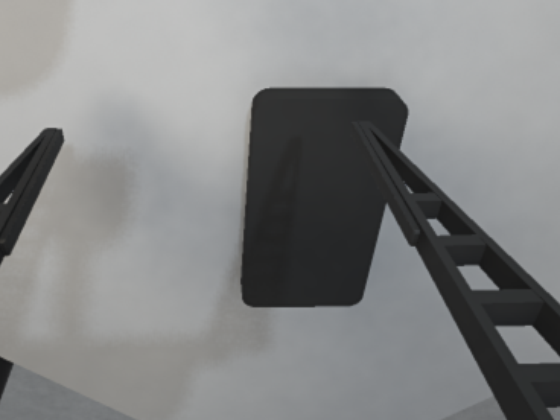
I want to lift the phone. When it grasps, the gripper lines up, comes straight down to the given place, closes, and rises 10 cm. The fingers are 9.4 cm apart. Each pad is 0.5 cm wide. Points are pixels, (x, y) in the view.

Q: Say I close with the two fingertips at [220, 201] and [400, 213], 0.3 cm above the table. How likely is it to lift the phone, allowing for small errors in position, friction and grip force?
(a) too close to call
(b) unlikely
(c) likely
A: c
